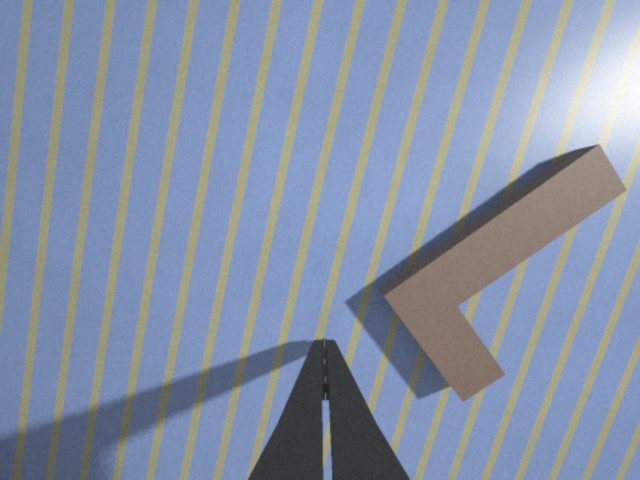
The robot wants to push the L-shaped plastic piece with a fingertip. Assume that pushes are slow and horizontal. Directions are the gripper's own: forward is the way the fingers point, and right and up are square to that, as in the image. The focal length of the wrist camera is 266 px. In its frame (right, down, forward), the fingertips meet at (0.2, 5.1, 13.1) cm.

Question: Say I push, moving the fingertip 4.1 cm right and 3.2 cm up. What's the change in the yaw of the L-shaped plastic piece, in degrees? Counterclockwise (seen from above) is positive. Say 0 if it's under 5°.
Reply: -8

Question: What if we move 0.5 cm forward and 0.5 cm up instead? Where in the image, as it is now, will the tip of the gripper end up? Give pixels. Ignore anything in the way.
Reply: (324, 330)

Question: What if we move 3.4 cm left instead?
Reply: (255, 345)

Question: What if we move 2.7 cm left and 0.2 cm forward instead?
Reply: (270, 342)

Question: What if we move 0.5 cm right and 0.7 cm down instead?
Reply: (334, 359)

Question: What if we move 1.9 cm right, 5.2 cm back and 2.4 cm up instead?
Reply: (394, 359)

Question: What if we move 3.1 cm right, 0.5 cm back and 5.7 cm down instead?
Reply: (387, 458)

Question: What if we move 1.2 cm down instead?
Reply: (324, 367)
